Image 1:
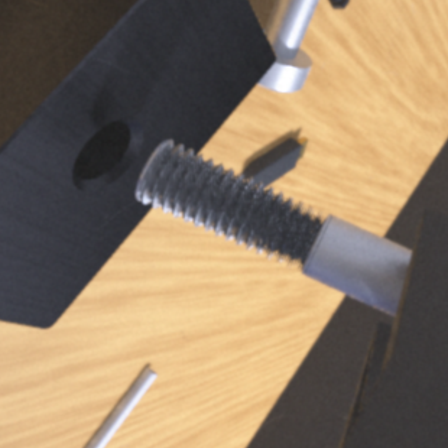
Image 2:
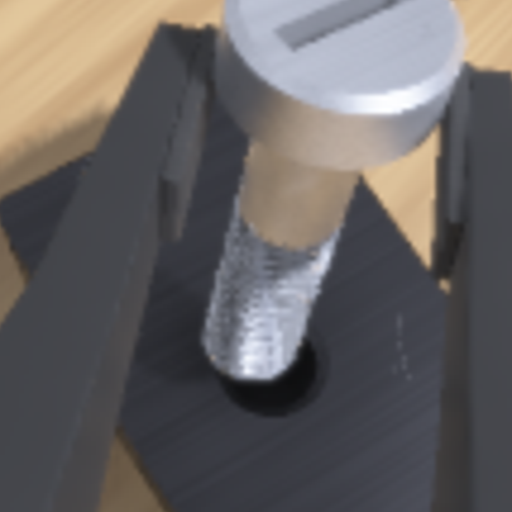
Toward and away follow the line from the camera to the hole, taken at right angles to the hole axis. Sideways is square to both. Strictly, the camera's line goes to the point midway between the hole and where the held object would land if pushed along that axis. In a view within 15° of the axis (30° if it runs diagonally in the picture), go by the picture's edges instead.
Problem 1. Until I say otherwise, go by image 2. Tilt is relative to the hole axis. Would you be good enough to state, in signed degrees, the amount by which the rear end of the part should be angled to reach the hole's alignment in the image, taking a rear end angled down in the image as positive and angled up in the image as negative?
+18°
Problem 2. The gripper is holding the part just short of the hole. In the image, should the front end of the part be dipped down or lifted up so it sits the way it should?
up
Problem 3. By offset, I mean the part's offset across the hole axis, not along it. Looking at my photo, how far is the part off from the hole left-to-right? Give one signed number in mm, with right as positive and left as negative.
-4.8 mm
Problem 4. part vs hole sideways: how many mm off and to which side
4.8 mm, left
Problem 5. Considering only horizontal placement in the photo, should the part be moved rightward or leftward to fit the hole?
It should be moved rightward.
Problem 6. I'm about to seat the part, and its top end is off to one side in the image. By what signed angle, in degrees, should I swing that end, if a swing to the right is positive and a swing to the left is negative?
-5°
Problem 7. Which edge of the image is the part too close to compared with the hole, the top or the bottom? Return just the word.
top
